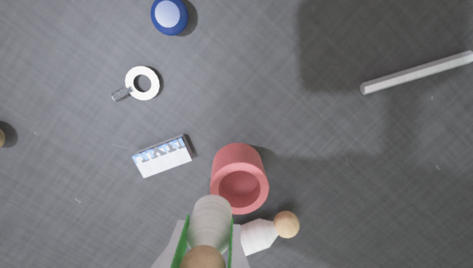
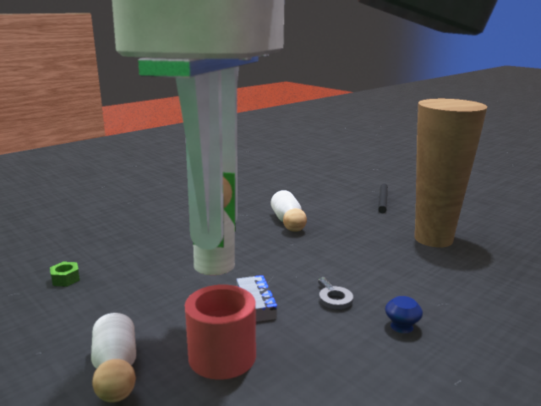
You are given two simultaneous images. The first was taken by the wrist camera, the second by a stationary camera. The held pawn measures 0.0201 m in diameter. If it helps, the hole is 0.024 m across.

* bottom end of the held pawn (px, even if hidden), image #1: (213, 210)
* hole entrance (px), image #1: (239, 189)
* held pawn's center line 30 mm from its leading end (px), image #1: (205, 253)
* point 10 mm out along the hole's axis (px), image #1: (240, 199)
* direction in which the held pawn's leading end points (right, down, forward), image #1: [0.02, -0.31, 0.95]
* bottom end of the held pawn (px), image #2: (214, 266)
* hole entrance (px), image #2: (220, 302)
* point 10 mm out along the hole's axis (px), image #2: (219, 284)
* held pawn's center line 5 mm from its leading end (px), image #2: (214, 257)
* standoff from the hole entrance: 11.0 mm
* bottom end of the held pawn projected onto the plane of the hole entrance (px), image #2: (215, 285)
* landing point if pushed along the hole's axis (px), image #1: (214, 199)
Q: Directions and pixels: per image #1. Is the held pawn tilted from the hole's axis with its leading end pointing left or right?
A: right
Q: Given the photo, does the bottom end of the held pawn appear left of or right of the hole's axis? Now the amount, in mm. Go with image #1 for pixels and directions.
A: left, 14.5 mm
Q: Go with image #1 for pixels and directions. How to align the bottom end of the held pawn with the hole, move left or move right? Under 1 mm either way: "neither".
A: right
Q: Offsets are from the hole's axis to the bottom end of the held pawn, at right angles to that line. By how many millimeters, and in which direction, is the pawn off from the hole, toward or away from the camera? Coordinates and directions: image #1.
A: 5.9 mm away from the camera
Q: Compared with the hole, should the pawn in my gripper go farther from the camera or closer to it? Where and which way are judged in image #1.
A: It should go closer to the camera.
